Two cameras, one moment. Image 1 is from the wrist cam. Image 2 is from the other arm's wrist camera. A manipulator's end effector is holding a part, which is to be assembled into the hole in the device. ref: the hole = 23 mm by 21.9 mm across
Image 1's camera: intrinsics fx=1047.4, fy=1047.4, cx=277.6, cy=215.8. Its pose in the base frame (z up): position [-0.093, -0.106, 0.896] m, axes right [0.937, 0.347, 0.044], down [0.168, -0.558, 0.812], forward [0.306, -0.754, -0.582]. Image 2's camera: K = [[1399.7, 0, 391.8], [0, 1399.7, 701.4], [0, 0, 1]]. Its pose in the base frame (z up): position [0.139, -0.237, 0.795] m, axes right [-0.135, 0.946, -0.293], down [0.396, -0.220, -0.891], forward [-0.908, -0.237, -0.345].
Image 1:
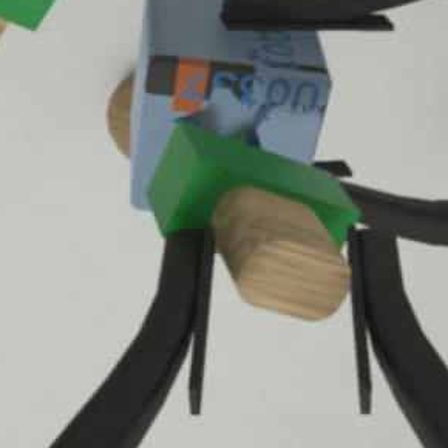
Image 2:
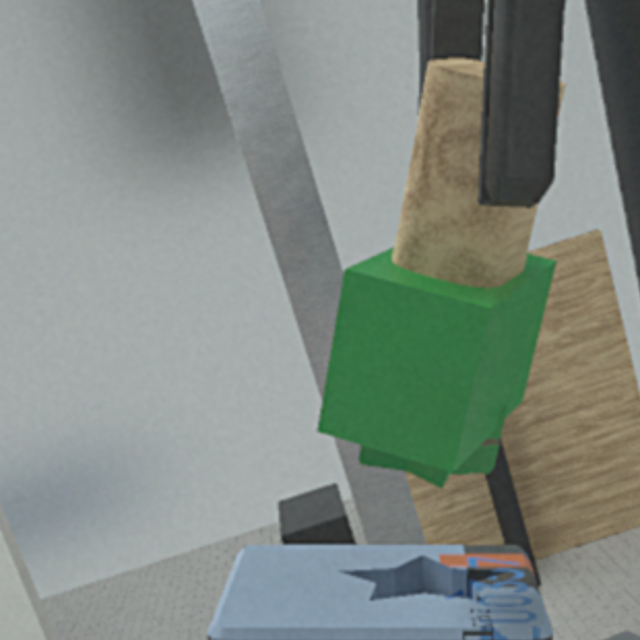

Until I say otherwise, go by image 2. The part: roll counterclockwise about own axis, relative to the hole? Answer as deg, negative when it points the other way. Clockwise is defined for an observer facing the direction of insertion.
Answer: -17
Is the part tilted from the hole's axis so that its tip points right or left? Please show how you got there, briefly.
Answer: Tip at [418, 460]
30 mm back along its center line: [468, 220]
If it were straight, that would be at [419, 212]
The difference has a component of 48.3 px right
At about 8.43 px/mm, that's 48.3 / 8.43 = 5.7 mm
Its back end leans asin(5.7 / 30) = 11° that way, so its tip points left
Answer: Left
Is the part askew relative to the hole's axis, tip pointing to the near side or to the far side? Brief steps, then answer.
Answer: If it were straight, the part would be seen about 79° from end-on
It's seen about 71° from end-on
Its back end leans 79 - 71 = 8° to the near side, so its tip points to the far side
Answer: Far side
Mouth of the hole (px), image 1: [226, 126]
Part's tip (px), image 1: [232, 170]
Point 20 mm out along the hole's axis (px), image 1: [233, 178]
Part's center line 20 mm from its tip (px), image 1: [257, 213]
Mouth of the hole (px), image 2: [424, 579]
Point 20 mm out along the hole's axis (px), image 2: [425, 427]
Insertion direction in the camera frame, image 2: [0.00, 0.93, 0.36]
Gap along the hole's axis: 15.8 mm
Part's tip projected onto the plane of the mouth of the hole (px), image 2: [417, 579]
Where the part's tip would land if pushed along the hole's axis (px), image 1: [227, 129]
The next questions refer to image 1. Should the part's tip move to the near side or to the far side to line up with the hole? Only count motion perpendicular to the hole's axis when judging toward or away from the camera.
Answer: Near side
